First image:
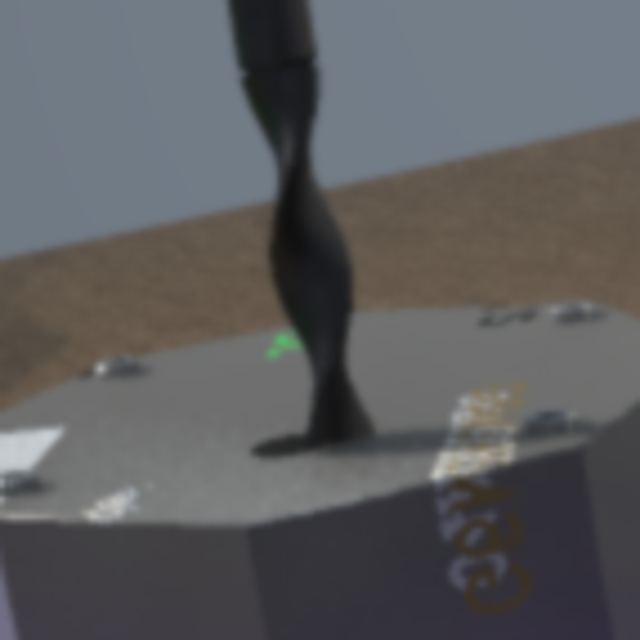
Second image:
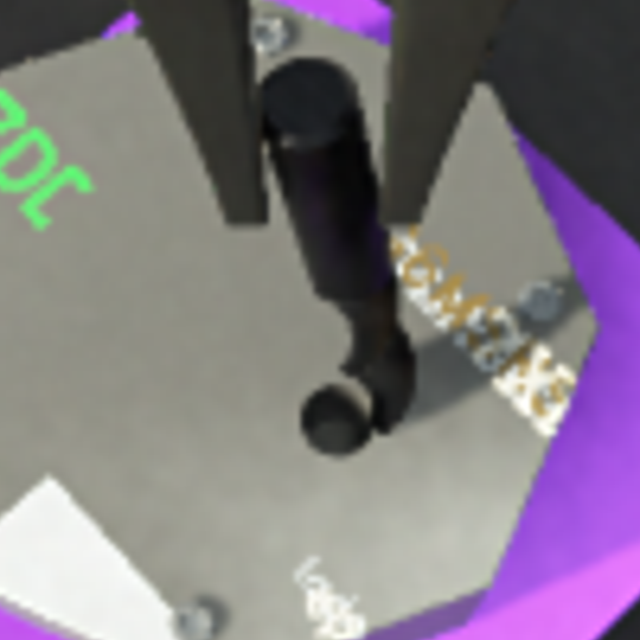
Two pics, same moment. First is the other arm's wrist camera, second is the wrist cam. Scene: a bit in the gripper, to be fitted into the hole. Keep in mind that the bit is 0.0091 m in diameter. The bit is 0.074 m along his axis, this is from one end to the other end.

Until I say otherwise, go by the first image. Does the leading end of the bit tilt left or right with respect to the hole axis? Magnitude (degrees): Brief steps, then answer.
Leading end at [341, 440]
30 mm back along its center line: [295, 169]
If it were straight, that would be at [296, 172]
The difference has a component of 0.0 px left
At about 9.21 px/mm, that's 0.0 / 9.21 = 0.0 mm
Its upper end leans asin(0.0 / 30) = 0° that way
Answer: 0°
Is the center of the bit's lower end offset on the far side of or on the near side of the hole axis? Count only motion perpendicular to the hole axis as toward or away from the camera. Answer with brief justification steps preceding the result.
The first image: leading end at [341, 440], hole at [291, 445]
The second image: leading end at [388, 401], hole at [337, 420]
Let g be the gap along the axis, d the offset away from the first image's camera, and s the offset to the right in the first image
s ≈ 5.5 mm
In the first image it looks -0.4 mm out along the axis: 0.97 g + 0.25 d = -0.4
In the second image it looks 6.3 mm across the axis (right is positive): -0.83 d + 0.56 s = 6.3
Solving: g = 0.6 mm, d = -3.9 mm
Answer: Near side
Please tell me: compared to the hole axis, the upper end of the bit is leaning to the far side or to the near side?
Far side
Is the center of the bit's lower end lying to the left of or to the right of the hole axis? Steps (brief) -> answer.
Leading end at [341, 440], hole at [291, 445]
Gap along the axis ≈ 0.6 mm
Pushed straight in, it lands at [342, 445]
Its miss has a component of 50.1 px right
Scale that way ≈ 9.06 px/mm
Offset = 50.1 / 9.06 = 5.5 mm
Answer: Right
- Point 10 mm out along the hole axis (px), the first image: [276, 358]
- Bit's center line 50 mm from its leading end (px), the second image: [340, 225]
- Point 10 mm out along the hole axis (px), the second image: [338, 399]
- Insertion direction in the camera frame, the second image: [0.00, 0.30, 0.95]
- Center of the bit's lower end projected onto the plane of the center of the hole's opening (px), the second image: [388, 403]
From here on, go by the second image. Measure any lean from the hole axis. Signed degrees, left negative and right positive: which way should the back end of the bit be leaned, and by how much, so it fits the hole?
+7°
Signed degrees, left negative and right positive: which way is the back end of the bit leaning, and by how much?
-7°
